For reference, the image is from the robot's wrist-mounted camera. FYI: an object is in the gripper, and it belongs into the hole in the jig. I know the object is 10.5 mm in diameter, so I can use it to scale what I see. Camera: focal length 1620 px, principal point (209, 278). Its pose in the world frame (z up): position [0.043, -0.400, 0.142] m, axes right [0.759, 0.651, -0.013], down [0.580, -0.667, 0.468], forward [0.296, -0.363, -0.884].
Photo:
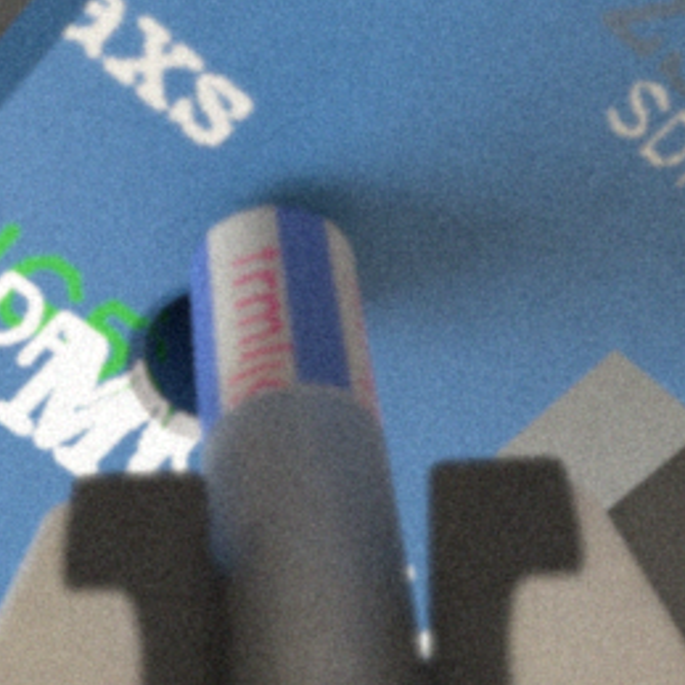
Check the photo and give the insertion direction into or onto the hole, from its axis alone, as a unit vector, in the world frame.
[0.00, 0.00, -1.00]
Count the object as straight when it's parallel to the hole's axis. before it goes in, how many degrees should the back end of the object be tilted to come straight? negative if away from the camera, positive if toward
+13°
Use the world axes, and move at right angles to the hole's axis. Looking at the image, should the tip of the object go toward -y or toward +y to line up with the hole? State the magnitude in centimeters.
-y, 0.82 cm
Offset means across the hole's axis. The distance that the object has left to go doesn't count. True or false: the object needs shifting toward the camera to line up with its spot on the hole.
False
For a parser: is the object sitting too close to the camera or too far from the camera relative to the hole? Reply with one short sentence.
It is too close to the camera.
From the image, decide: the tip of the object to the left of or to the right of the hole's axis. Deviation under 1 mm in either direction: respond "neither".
right
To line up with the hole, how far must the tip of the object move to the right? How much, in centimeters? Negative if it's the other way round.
-0.33
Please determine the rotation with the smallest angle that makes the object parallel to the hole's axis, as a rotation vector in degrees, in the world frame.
[-8, -11, 0]
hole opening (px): (222, 364)
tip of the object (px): (271, 266)
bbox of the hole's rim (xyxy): [141, 293, 302, 431]
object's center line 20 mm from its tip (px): (299, 500)
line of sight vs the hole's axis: 31 degrees
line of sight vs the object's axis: 41 degrees
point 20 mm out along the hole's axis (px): (220, 545)
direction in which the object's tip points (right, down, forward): [-0.05, -0.65, 0.76]
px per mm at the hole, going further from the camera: 12.7
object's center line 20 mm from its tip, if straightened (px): (279, 438)
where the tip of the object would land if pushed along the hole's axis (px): (270, 257)
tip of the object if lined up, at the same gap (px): (222, 373)
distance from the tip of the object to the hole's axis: 0.87 cm
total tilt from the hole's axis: 13 degrees
